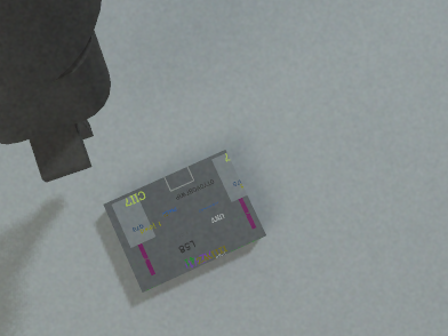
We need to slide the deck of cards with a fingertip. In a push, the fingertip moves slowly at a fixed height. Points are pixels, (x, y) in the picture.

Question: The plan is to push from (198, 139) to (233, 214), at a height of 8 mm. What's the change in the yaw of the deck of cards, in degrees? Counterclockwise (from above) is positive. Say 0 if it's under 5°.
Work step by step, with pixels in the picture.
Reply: In the picture, it goes mostly down.
The center of mass is at (184, 221).
The push's line passes right of the center of mass.
Pushing down, right of the center of mass, turns it clockwise.
Answer: -39
